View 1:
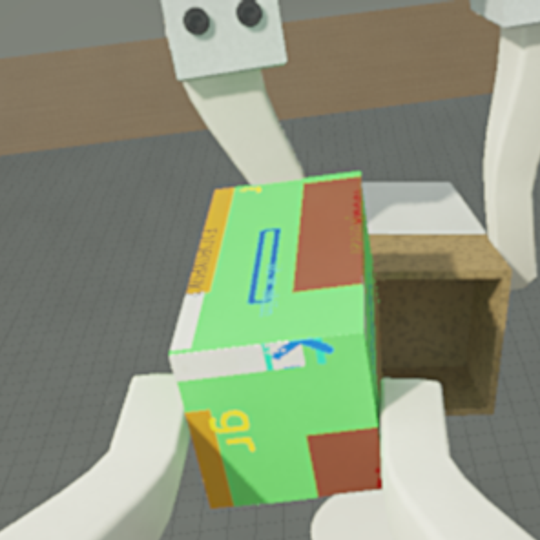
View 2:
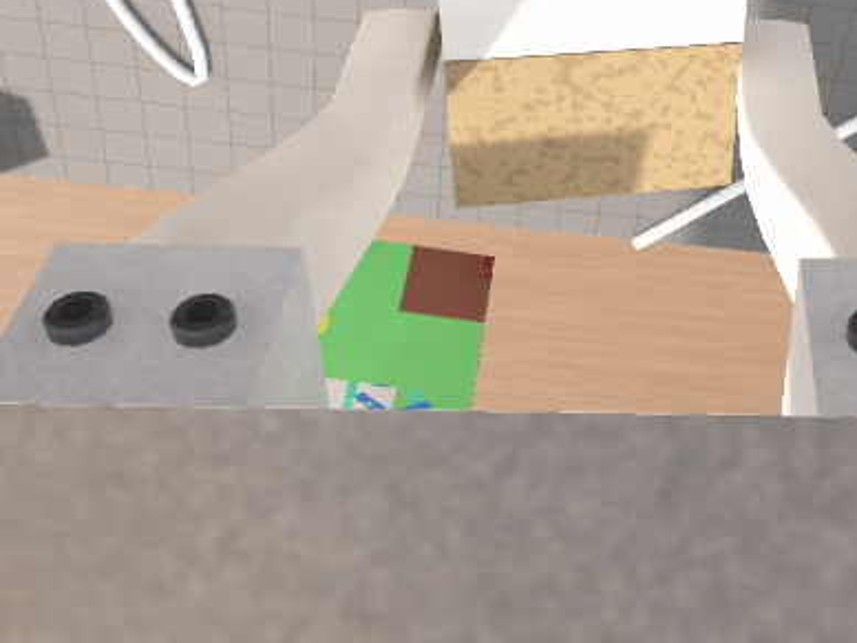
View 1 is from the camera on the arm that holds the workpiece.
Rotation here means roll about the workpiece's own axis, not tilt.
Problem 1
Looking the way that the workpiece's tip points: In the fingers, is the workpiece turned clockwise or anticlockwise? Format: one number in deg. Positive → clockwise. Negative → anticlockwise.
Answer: -9
